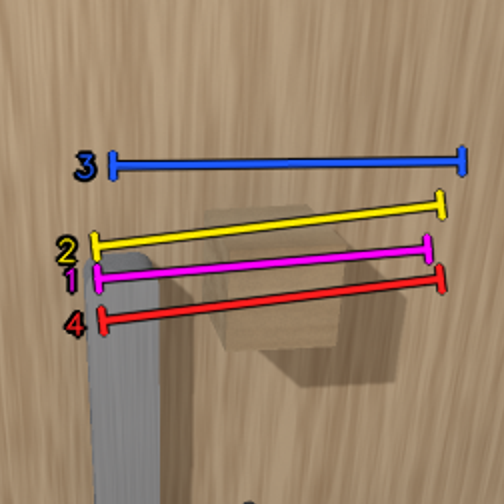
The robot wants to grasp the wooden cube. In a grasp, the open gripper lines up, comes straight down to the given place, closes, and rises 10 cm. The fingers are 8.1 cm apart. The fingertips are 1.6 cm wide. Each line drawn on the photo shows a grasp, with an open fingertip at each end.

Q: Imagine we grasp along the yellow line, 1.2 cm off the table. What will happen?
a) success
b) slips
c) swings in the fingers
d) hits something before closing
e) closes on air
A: a
